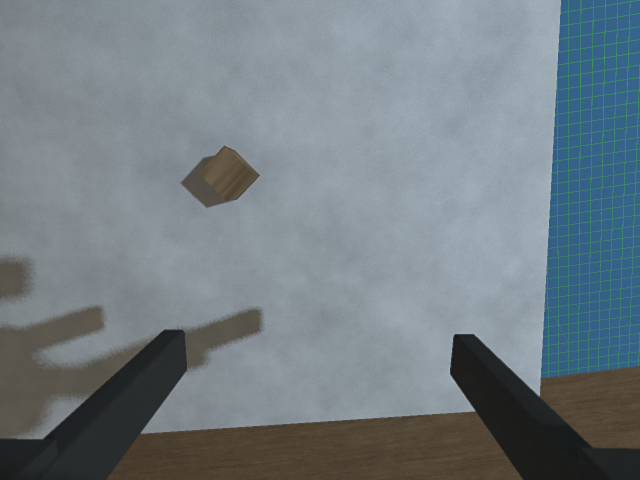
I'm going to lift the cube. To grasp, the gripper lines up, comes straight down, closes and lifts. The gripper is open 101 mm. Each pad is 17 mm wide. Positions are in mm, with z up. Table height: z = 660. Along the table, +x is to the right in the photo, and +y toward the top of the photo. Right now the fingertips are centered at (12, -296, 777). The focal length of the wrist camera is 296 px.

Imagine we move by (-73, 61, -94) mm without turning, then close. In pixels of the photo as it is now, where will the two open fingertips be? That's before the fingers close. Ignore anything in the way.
(131, 188) and (285, 190)

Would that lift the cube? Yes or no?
No

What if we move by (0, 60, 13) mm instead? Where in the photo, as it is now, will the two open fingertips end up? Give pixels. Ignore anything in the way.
(152, 192) and (484, 197)

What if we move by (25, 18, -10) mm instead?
(255, 295) and (505, 299)

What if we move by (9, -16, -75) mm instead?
(255, 310) and (412, 313)

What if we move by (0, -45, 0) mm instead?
(194, 452) and (442, 456)
